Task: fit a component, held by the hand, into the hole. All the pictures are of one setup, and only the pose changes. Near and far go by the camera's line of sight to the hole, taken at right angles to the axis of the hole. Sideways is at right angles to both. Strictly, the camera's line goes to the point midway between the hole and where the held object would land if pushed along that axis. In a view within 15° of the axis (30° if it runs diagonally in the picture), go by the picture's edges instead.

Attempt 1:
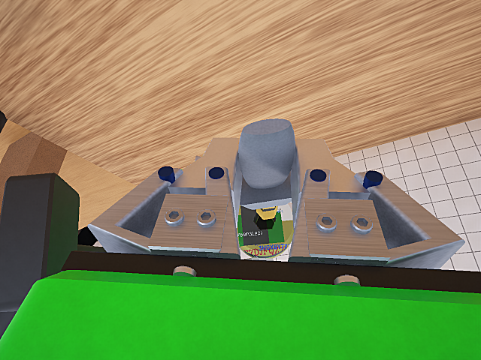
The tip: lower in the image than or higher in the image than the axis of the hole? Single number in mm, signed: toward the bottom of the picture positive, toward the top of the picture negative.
-1.4
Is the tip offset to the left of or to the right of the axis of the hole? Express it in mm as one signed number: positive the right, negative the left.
1.2
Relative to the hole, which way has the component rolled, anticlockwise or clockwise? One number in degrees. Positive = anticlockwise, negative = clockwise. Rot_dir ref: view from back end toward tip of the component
4
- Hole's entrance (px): (264, 219)
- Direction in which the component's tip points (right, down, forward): [0.08, 0.49, 0.87]

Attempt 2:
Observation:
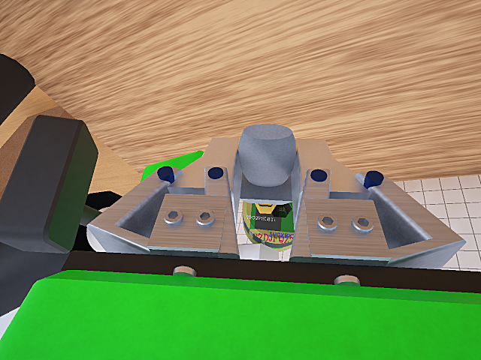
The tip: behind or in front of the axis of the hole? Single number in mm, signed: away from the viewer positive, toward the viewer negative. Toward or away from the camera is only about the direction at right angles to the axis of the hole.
-3.7
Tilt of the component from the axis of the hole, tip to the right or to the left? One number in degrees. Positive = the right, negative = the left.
3
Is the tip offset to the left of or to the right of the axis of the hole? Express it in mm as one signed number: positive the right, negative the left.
-7.4
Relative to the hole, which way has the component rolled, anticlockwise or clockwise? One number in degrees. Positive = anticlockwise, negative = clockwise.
1
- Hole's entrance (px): (280, 207)
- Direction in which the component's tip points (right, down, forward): [0.07, 0.42, 0.90]

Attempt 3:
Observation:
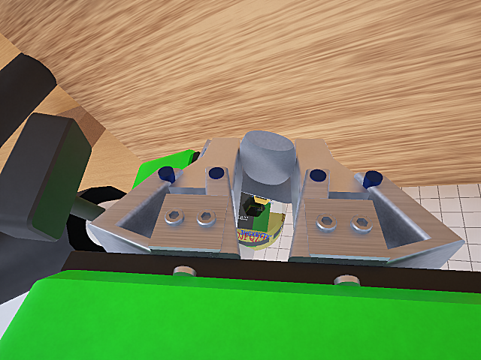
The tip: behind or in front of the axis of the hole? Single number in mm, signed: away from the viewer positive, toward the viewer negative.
2.3
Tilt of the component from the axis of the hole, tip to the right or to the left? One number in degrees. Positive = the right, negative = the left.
-1
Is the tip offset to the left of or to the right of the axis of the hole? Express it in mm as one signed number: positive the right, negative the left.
4.8
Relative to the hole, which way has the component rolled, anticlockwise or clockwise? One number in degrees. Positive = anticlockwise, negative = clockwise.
-7
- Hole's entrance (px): (253, 206)
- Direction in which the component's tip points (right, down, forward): [0.05, 0.30, 0.95]

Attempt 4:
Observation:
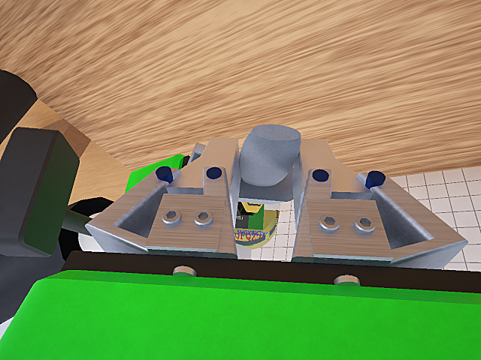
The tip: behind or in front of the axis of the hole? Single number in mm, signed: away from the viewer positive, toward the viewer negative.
-3.5
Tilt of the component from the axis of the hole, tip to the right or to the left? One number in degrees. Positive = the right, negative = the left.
-8
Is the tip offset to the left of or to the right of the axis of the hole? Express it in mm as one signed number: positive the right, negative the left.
2.3
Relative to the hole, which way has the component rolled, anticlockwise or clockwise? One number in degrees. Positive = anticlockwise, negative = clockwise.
1
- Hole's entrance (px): (247, 205)
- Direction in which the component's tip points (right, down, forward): [-0.07, 0.41, 0.91]

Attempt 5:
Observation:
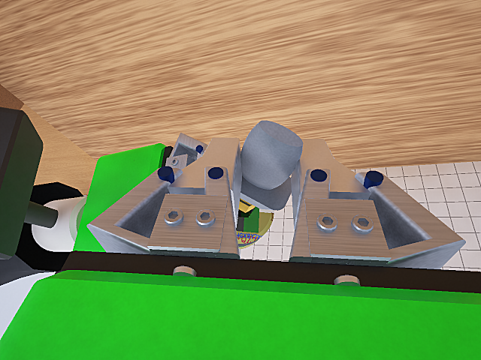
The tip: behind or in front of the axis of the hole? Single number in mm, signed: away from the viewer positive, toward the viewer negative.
-0.1
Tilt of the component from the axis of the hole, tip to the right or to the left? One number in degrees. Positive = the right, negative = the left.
-1
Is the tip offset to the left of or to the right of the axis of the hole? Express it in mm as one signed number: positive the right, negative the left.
0.0
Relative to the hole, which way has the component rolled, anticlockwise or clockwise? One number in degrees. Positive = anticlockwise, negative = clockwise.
-24
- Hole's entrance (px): (243, 207)
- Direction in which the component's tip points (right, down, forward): [-0.15, 0.40, 0.91]

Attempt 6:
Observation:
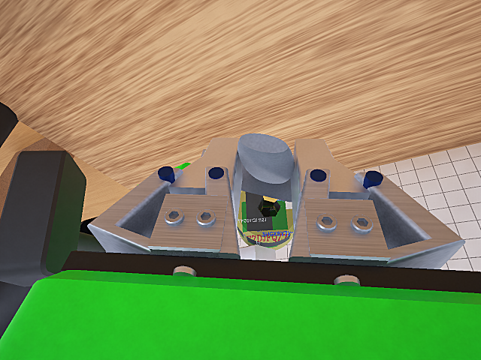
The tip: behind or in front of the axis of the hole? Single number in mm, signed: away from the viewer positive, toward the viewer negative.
3.6
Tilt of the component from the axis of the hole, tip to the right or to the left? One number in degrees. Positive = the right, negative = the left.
3
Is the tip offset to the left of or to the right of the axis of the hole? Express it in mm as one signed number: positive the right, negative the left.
0.7
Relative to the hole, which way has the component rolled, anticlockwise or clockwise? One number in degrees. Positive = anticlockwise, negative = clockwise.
-18
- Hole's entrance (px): (269, 206)
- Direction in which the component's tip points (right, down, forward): [0.14, 0.27, 0.95]

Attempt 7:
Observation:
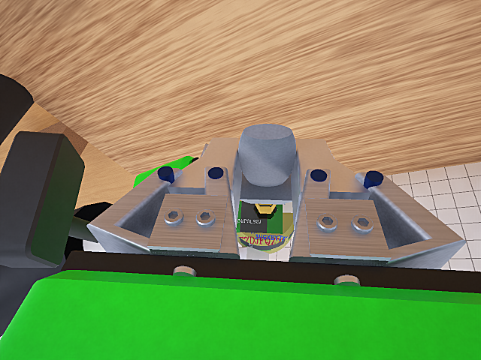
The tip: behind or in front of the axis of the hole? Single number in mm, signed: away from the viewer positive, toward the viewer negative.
0.0
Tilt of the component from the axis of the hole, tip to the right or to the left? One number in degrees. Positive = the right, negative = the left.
0
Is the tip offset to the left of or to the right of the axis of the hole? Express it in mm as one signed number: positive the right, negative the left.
0.0
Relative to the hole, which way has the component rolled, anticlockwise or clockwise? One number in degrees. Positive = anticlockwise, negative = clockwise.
0
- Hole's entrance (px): (265, 208)
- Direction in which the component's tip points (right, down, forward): [0.07, 0.42, 0.90]

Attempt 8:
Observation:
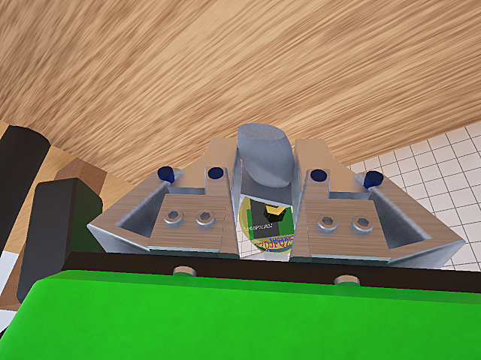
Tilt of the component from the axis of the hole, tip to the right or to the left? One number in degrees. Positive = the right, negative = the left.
-3
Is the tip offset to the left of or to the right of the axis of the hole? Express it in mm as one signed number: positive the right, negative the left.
1.4
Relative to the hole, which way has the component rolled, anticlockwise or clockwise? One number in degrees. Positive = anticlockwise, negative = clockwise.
-22
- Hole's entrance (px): (274, 211)
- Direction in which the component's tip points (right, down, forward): [0.18, 0.42, 0.89]
